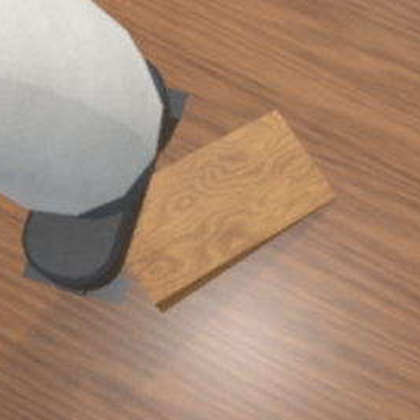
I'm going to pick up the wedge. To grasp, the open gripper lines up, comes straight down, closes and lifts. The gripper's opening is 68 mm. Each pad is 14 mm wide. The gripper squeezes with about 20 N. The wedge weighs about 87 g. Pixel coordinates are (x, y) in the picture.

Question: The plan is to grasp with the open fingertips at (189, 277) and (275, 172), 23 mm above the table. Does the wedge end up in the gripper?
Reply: No
